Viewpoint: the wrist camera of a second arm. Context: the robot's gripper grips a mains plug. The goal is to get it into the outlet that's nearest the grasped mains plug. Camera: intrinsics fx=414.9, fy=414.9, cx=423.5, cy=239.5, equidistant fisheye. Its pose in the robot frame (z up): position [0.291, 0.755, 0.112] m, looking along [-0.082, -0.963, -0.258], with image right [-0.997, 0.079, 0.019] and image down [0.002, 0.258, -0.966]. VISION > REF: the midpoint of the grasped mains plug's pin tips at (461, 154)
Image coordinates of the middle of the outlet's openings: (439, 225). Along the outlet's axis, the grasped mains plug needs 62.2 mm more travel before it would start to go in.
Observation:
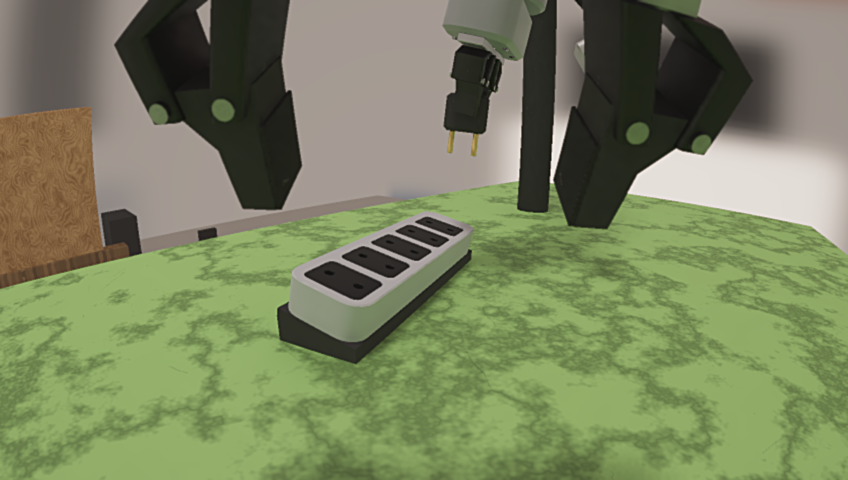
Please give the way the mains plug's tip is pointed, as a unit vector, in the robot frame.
[0.09, 0.01, -1.00]
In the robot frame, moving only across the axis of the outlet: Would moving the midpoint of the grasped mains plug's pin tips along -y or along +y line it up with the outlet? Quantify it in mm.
Unclear from this view: somewhere between 9 mm -y and 1 mm +y. A closer look or another angle would help.
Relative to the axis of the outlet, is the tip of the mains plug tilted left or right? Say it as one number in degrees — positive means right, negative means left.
8
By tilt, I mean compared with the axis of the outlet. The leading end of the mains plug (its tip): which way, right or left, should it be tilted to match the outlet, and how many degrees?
Left, 8°
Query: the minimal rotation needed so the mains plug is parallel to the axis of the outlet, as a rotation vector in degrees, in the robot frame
[-7, -6, -1]
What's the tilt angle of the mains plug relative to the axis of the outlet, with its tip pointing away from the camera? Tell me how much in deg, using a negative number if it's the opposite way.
-6
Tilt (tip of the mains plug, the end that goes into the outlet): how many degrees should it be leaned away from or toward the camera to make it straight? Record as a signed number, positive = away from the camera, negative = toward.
6°
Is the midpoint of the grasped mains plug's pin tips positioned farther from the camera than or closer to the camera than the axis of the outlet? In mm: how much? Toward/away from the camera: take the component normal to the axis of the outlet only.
Hard to tell from this view: somewhere between 12 mm closer and 0 mm. I'd look again from closer, or from another side.
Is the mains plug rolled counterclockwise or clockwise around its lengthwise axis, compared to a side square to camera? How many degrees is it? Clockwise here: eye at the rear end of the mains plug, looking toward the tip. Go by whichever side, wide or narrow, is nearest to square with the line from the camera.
14° clockwise
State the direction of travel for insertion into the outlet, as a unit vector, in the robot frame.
[0.21, -0.11, -0.97]
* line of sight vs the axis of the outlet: 73°
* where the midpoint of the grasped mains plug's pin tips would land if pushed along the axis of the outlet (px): (441, 228)
